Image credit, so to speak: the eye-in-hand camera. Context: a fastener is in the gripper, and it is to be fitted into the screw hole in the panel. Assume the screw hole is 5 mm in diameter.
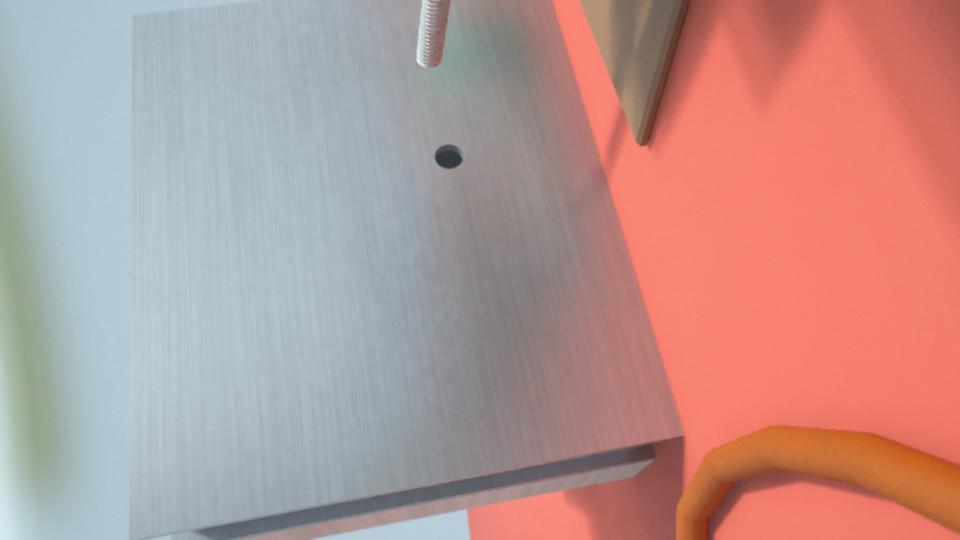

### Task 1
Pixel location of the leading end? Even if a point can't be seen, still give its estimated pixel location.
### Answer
(429, 58)
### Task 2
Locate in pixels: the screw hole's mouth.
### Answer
(448, 156)
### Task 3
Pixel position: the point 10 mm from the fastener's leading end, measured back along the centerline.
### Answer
(434, 12)
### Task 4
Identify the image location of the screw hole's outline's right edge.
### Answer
(463, 156)
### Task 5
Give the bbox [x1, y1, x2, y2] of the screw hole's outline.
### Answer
[434, 144, 463, 168]
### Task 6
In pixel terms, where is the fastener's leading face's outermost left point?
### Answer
(416, 58)
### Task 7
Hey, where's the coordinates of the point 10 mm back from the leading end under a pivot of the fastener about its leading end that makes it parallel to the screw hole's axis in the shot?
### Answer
(427, 10)
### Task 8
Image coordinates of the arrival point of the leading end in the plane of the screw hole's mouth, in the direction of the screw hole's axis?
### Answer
(432, 129)
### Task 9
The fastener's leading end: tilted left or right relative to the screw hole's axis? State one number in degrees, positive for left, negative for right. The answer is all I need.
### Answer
6
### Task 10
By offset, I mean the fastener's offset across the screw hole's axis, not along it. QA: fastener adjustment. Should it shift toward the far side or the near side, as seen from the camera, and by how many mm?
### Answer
Near side, 5.7 mm
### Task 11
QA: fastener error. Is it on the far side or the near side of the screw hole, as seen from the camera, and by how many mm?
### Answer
Far side, 5.7 mm
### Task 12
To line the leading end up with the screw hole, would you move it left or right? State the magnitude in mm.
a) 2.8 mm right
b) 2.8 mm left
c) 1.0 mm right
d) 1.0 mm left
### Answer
a
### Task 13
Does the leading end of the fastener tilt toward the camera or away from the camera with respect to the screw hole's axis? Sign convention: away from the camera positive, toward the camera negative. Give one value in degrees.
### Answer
1
